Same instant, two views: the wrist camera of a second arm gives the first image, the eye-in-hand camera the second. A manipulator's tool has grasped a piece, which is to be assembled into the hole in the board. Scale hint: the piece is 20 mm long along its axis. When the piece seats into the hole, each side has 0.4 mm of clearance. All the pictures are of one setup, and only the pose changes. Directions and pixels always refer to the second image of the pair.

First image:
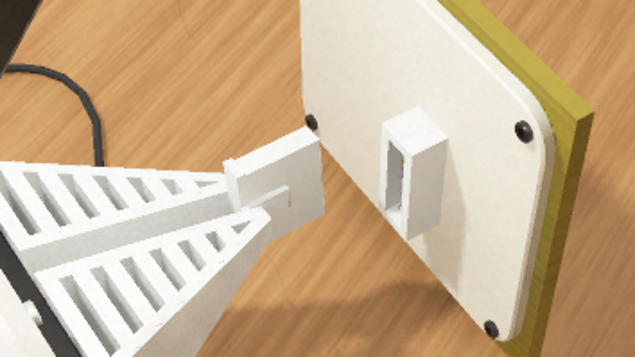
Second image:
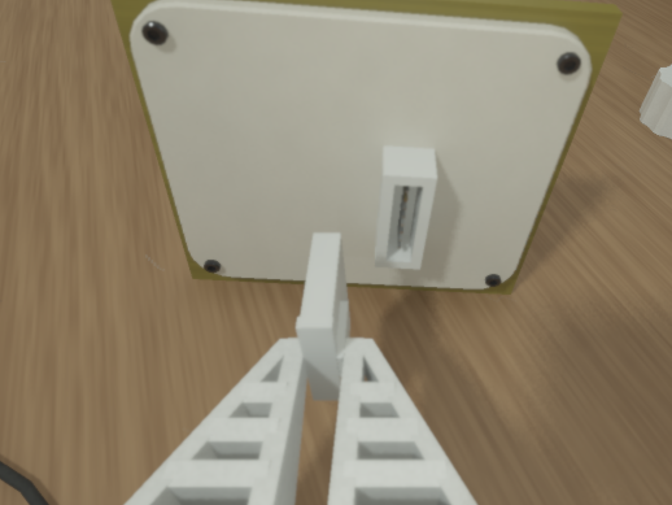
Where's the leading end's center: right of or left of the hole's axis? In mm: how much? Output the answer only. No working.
left, 14.0 mm
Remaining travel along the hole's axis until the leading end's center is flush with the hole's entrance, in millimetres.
10.4 mm

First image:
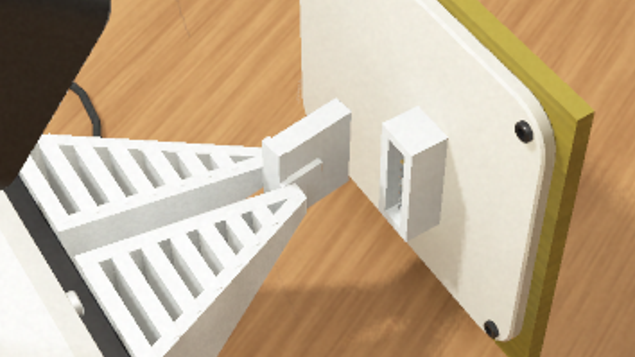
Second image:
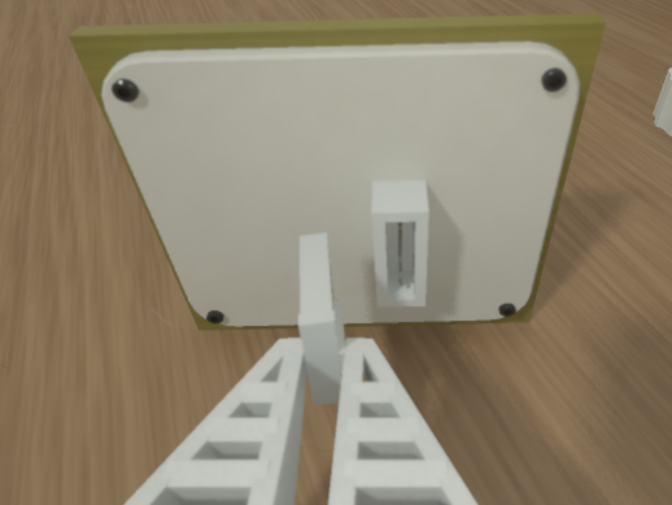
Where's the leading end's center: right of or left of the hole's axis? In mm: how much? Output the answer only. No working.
left, 16.4 mm
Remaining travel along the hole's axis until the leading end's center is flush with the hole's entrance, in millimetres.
2.0 mm

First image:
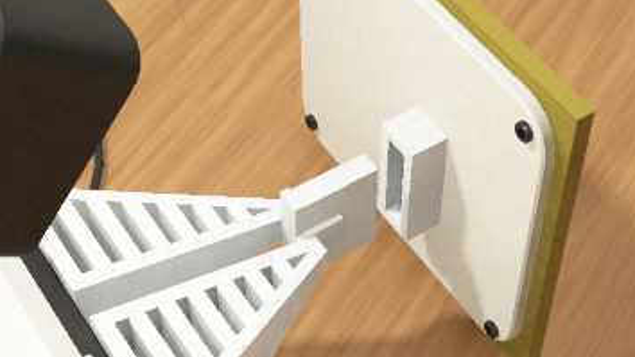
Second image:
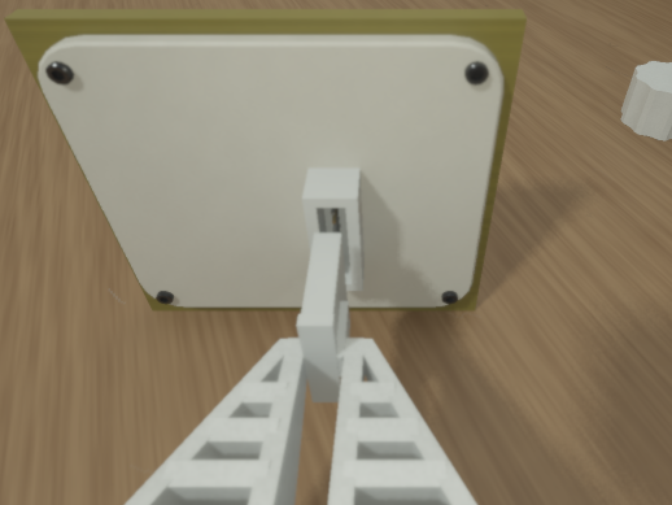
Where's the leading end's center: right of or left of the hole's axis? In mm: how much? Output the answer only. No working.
0.0 mm
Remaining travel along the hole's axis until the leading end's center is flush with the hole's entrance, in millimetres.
6.0 mm

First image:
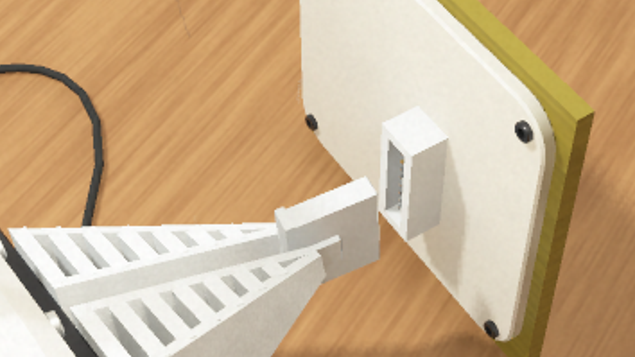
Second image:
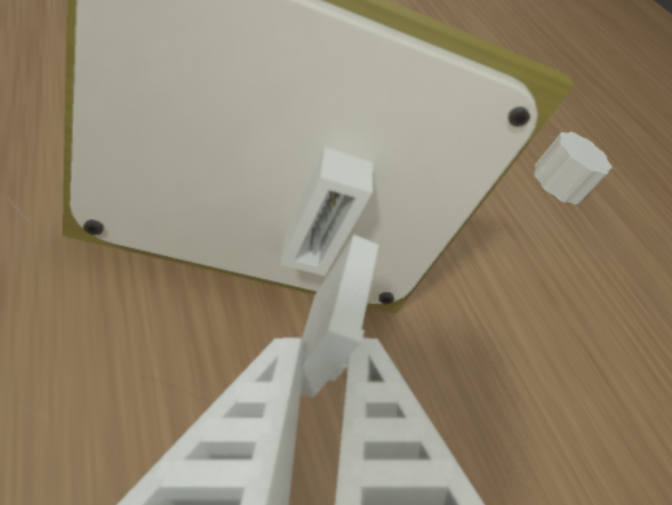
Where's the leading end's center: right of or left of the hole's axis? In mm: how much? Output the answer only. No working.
right, 5.1 mm
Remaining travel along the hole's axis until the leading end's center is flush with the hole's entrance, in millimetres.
8.8 mm

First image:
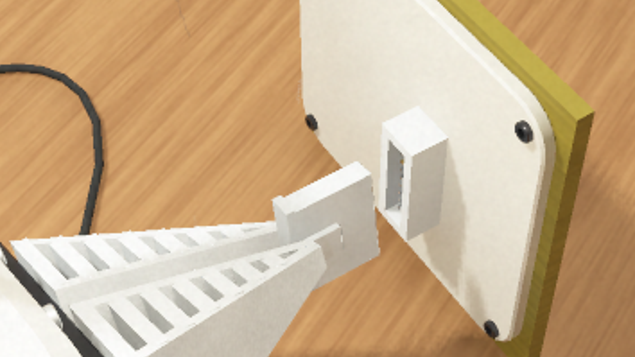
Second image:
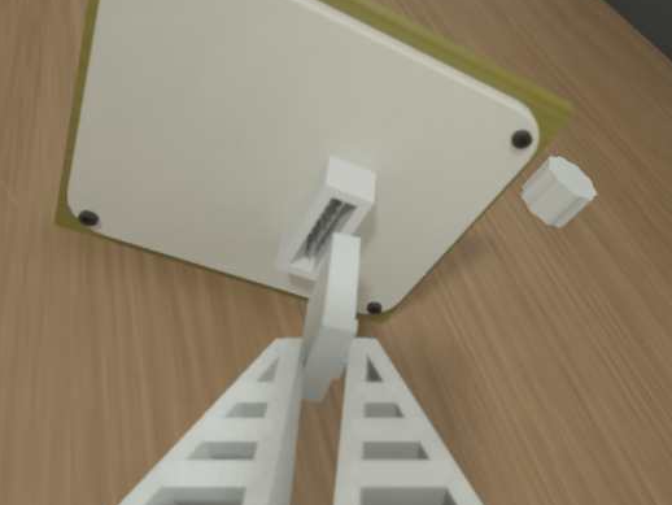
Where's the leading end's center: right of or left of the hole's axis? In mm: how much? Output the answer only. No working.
right, 3.2 mm
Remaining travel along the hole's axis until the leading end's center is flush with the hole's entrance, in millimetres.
8.4 mm

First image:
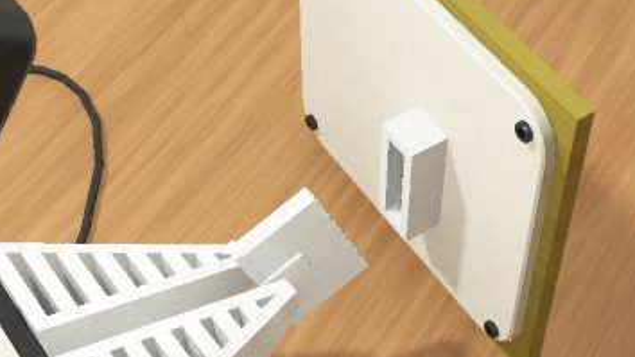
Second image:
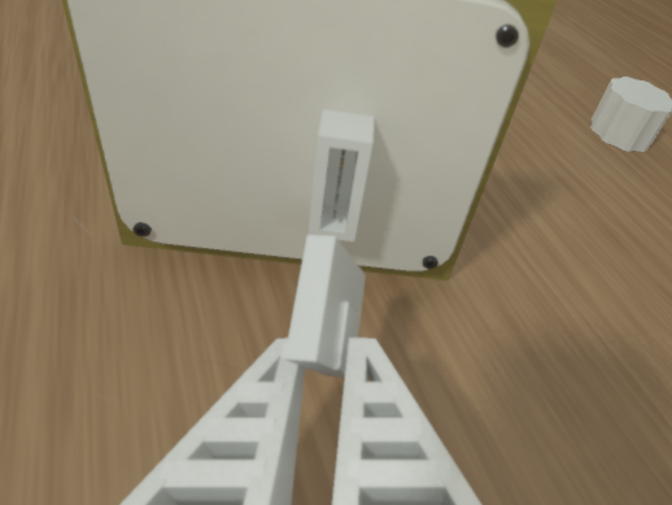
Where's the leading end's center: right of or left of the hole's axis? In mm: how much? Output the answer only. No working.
right, 1.7 mm
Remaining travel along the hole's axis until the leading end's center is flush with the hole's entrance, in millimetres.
15.3 mm
